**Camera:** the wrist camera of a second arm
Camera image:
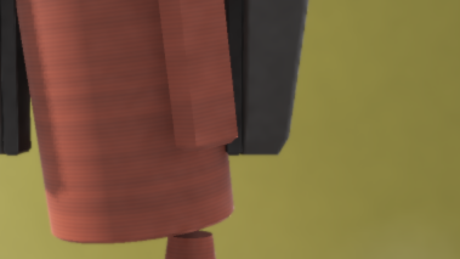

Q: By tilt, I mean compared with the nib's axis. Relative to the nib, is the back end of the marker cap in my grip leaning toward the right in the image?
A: No
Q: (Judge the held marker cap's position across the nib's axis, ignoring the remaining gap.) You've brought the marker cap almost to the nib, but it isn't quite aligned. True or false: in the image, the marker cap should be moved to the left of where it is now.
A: False
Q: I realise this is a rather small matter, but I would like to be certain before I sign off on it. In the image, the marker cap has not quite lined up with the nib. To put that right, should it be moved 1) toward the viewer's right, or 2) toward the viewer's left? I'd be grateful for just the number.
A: 1
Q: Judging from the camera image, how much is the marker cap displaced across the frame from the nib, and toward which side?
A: 4 mm toward the left
